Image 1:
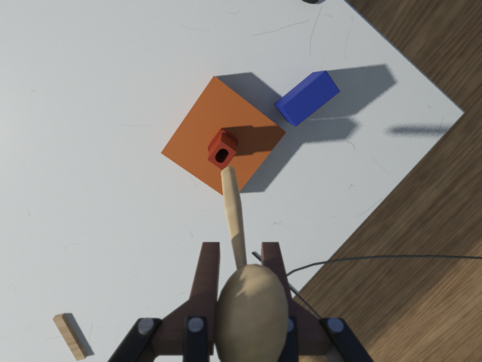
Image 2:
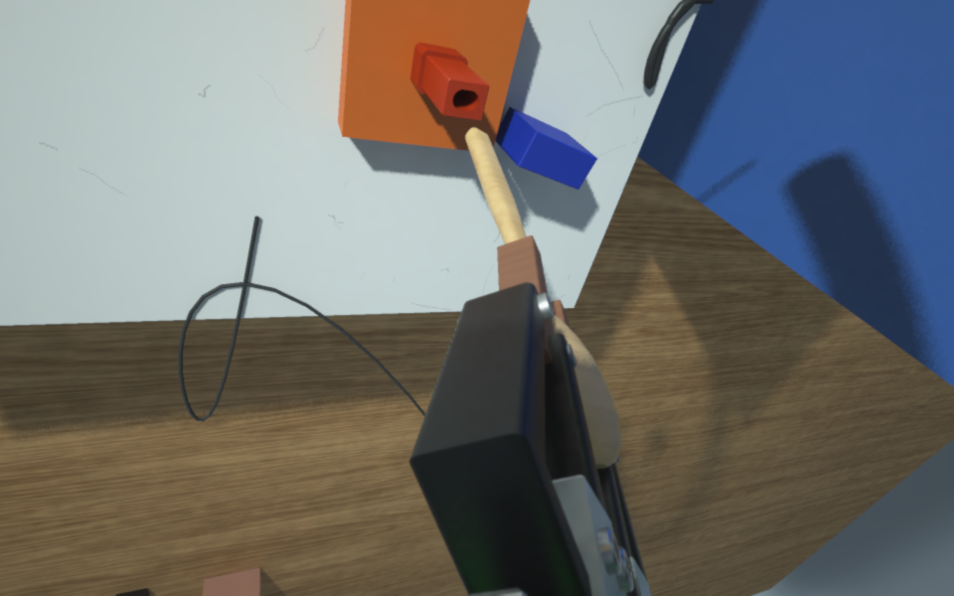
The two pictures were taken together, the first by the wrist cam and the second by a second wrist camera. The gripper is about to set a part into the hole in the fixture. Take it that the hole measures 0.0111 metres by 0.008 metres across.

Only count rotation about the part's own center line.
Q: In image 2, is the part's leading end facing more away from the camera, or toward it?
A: away
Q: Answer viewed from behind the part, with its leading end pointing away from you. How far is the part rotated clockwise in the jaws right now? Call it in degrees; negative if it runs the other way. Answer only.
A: -32
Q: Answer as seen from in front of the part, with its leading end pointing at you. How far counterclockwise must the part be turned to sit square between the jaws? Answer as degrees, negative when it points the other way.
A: 32
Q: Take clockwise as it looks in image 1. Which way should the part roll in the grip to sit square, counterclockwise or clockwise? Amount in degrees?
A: clockwise, 32 degrees
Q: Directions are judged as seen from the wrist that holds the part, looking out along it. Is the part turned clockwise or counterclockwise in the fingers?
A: counterclockwise
